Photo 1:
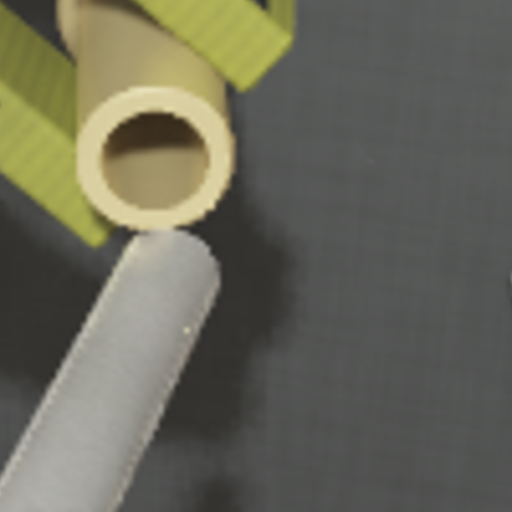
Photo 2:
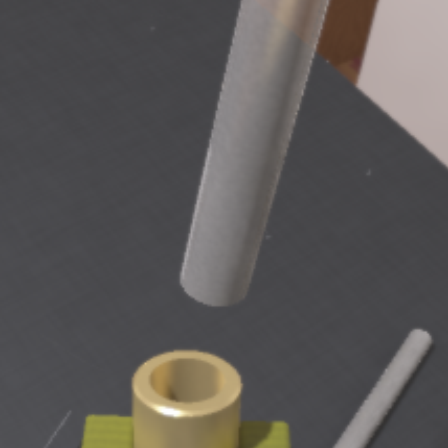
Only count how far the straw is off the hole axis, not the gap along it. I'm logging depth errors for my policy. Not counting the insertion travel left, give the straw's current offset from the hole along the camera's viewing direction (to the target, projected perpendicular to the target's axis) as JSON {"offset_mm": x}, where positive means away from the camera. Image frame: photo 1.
{"offset_mm": 4.7}

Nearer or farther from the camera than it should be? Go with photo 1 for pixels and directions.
farther

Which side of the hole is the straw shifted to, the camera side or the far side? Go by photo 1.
The far side, 4.7 mm.

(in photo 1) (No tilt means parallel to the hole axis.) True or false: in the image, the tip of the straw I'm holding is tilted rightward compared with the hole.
True

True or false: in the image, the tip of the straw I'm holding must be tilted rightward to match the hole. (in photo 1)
False

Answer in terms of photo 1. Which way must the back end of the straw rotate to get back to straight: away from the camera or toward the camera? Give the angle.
Away from the camera, 2°

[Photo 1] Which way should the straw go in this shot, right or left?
It should go left.

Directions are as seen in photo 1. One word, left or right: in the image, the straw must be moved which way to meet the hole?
left

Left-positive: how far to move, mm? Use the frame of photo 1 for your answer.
0.7 mm
